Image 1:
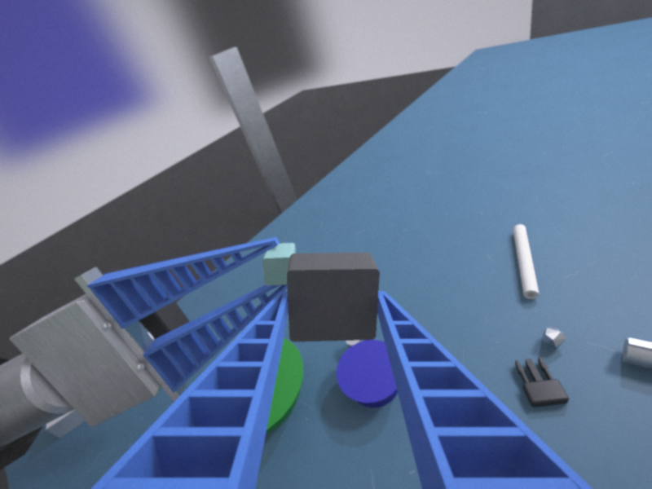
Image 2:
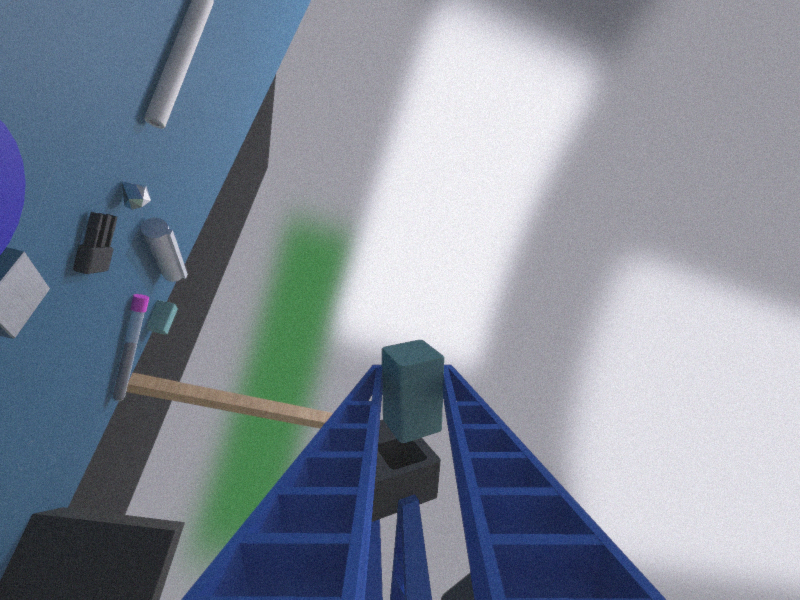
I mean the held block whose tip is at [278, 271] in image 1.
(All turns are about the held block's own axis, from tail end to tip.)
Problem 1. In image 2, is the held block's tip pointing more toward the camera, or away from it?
away

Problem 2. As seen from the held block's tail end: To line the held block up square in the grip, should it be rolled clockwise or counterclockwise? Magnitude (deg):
clockwise, 26°

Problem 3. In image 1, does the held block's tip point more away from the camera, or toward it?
toward

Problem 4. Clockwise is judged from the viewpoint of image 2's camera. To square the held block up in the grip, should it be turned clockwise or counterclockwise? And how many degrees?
clockwise, 26°
